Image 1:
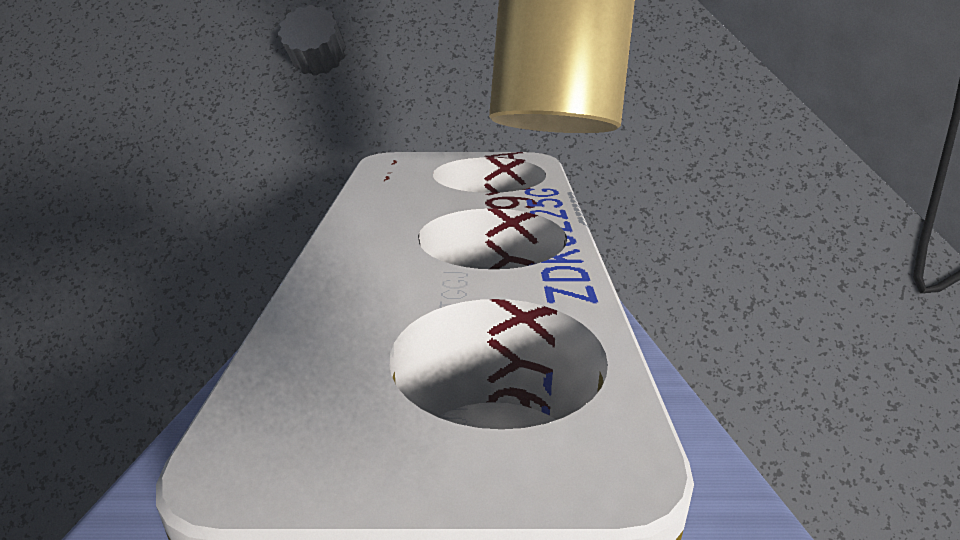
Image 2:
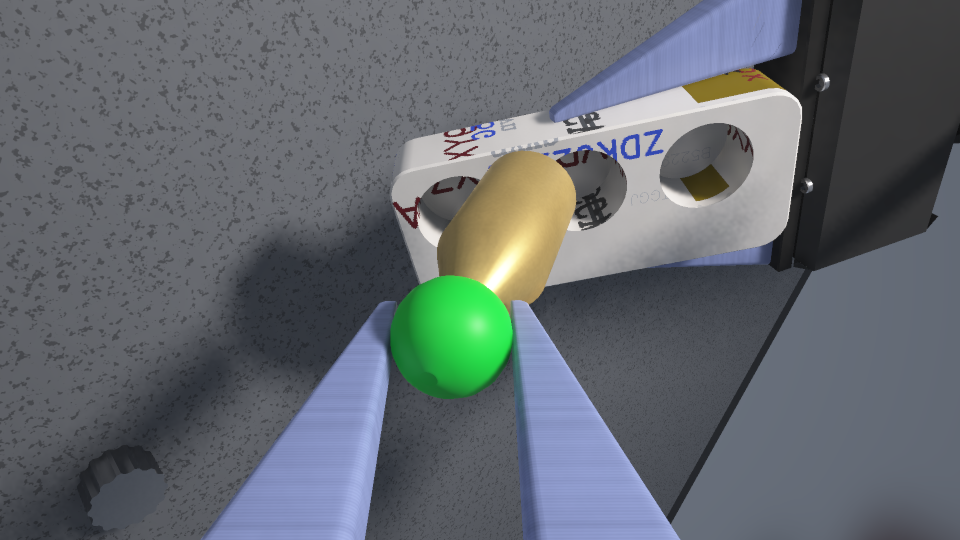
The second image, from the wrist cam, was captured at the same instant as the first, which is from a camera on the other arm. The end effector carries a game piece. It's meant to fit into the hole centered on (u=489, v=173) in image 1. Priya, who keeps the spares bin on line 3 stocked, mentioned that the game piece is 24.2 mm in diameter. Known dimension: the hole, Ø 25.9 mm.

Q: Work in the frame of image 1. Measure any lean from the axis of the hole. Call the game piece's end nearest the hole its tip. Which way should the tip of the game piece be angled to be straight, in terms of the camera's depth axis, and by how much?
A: Away from the camera, 20°
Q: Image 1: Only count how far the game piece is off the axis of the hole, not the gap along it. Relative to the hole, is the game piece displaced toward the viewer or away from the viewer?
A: Toward the viewer
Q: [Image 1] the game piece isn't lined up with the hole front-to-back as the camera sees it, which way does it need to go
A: back, away from the camera
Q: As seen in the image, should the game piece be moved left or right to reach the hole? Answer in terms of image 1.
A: Left
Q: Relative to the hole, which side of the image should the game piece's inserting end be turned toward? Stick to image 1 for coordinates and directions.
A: Right
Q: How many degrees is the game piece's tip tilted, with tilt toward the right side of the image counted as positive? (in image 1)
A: -3°
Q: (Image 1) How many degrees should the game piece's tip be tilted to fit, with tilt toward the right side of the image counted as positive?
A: 3°
